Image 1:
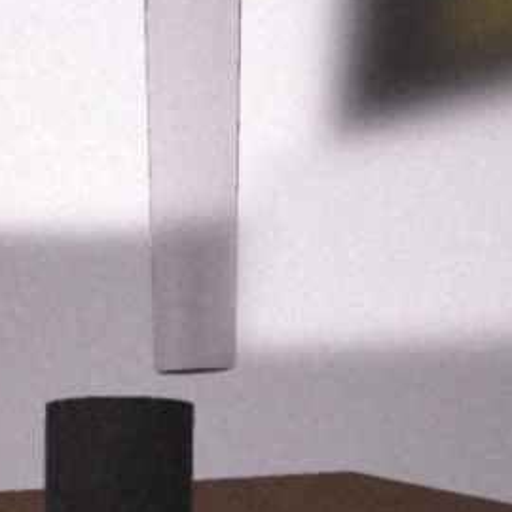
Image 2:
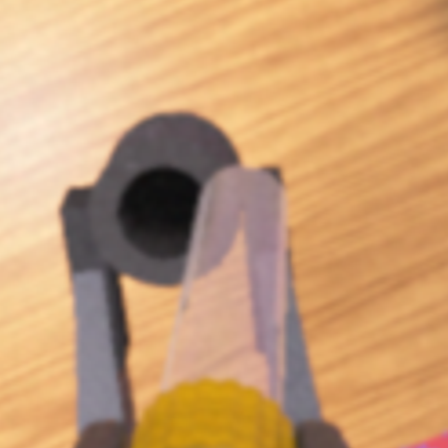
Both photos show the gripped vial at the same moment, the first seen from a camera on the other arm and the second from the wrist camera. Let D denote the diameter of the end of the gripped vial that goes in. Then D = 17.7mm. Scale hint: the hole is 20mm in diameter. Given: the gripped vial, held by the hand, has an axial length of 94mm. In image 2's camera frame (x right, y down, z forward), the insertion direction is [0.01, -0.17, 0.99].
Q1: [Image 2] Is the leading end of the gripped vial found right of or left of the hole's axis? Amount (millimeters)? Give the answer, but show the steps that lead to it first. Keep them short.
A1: Tip at (244, 204), hole at (164, 213)
Gap along the axis ≈ 8.3 mm
Pushed straight in, it lands at (243, 197)
Its miss has a component of 79.1 px right
Scale that way ≈ 4.76 px/mm
Offset = 79.1 / 4.76 = 16.6 mm
So: 16.6 mm right
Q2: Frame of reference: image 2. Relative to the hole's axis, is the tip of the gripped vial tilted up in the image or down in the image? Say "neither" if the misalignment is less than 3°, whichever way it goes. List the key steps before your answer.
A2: Tip at (244, 204)
50 mm back along its center line: (229, 331)
If it were straight, that would be at (250, 256)
The difference has a component of 77.3 px down in the image
At about 6.16 px/mm, that's 77.3 / 6.16 = 12.5 mm
Its tail end leans asin(12.5 / 50) = 14° that way, so its tip points up in the image
So: up
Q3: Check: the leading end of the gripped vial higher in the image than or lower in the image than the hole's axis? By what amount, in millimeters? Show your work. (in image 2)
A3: Tip at (244, 204), hole at (164, 213)
Gap along the axis ≈ 8.3 mm
Pushed straight in, it lands at (243, 197)
Its miss has a component of 15.7 px up in the image
Scale that way ≈ 4.7 px/mm
Offset = 15.7 / 4.7 = 3.3 mm
So: 3.3 mm higher
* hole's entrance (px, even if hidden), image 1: (118, 406)
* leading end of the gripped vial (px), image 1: (193, 370)
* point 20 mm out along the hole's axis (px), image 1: (120, 314)
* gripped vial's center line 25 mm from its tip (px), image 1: (193, 249)
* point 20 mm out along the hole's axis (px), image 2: (158, 231)
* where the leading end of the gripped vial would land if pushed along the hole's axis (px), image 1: (193, 408)
